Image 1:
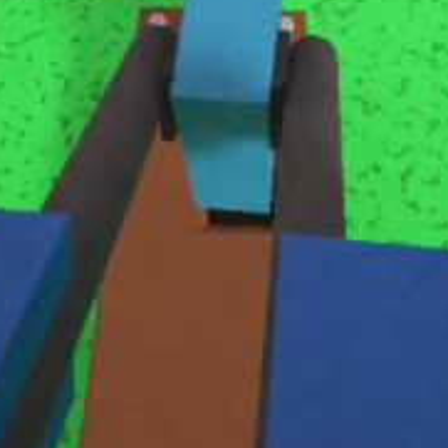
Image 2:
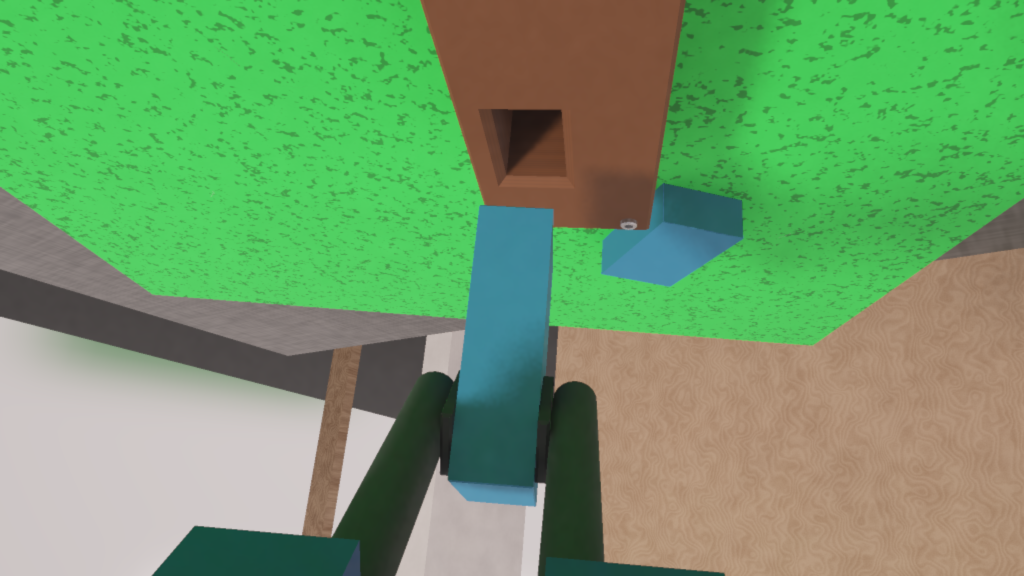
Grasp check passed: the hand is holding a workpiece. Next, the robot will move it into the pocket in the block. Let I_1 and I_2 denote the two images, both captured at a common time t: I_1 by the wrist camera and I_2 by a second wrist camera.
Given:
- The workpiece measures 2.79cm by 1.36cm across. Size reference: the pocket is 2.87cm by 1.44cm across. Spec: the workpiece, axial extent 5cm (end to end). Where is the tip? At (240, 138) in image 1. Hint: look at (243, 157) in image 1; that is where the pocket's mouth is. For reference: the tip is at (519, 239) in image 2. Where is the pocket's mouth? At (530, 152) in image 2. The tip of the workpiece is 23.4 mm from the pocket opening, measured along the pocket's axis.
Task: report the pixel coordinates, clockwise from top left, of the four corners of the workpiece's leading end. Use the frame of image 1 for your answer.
(213, 70), (279, 75), (269, 213), (196, 207)
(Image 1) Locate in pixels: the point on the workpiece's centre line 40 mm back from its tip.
(232, 42)
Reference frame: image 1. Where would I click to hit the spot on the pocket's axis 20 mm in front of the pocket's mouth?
(241, 119)
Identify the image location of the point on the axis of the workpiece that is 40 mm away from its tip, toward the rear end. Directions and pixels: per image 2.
(501, 439)
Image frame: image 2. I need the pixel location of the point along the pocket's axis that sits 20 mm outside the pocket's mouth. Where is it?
(523, 235)
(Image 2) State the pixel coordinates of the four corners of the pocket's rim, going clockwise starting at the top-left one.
(489, 114), (560, 115), (566, 184), (505, 183)
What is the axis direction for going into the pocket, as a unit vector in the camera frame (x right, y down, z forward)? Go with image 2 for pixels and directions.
[0.08, -0.93, 0.35]
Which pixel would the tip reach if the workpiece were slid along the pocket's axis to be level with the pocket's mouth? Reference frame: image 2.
(528, 138)
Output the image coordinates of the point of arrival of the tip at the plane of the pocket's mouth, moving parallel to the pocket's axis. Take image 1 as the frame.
(243, 182)
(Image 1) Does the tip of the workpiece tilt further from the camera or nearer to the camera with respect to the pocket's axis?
further
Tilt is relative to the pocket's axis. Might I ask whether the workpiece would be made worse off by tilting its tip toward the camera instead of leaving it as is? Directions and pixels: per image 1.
No
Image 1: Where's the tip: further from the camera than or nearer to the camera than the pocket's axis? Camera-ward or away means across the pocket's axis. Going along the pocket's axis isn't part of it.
nearer
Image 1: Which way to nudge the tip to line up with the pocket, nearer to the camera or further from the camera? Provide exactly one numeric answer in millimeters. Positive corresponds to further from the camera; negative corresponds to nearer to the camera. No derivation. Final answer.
5.6
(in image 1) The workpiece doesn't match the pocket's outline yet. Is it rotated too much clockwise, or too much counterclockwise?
It's rotated too much clockwise.
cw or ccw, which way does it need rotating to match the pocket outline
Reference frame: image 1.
ccw
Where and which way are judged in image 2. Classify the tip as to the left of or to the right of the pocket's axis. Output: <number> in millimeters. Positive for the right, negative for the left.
-0.8
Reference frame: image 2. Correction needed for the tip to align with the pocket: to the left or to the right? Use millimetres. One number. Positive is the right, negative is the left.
0.8
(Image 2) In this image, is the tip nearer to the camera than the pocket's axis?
yes
